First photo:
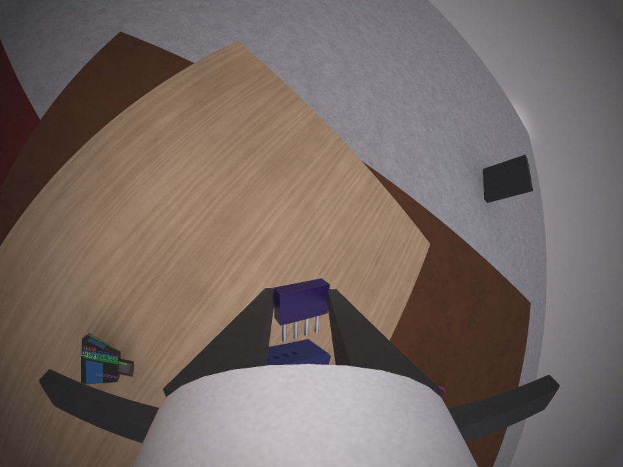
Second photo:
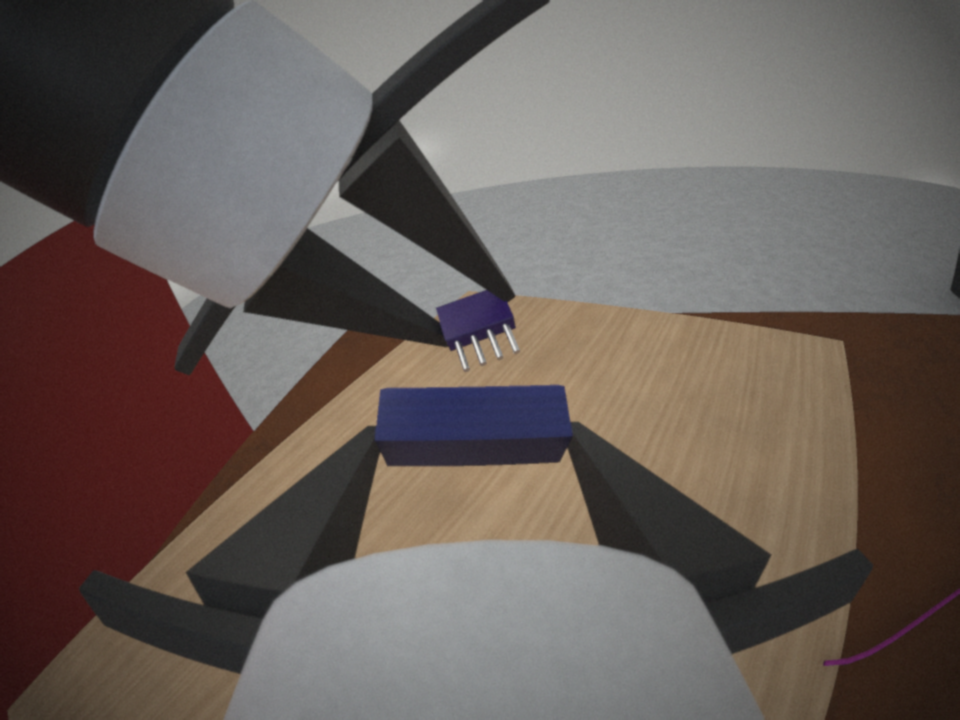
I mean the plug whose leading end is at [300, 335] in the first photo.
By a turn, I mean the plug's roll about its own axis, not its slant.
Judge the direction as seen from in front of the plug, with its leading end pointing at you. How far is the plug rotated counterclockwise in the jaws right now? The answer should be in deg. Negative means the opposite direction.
-27
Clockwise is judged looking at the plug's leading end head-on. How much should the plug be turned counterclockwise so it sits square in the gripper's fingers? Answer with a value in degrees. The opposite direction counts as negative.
27
